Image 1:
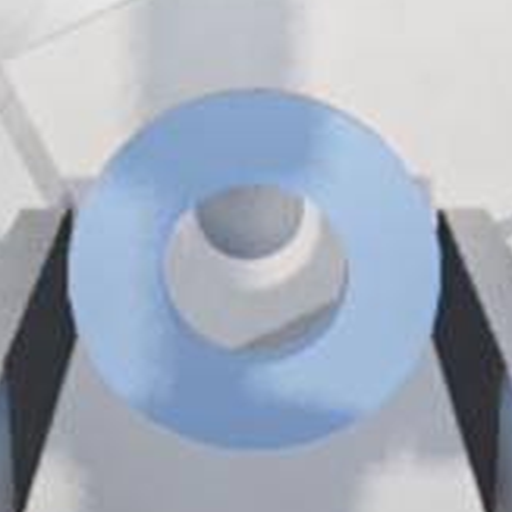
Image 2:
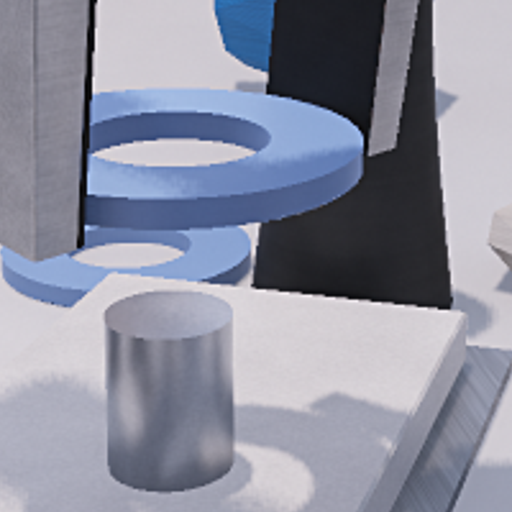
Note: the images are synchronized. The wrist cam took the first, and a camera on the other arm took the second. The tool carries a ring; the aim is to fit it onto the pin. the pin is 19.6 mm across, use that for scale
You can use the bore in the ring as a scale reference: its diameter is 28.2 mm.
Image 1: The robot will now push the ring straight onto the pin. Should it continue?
Yes. It's lined up and straight, so slide it straight on.
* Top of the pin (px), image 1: [249, 207]
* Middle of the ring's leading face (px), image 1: [254, 263]
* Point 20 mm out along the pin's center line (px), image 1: [249, 247]
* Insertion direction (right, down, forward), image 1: [0.00, -0.10, 0.99]
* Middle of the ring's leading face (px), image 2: [175, 167]
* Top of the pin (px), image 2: [168, 313]
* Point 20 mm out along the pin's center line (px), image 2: [166, 191]
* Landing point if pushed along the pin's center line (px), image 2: [177, 314]
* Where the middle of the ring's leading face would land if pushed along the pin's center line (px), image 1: [254, 214]
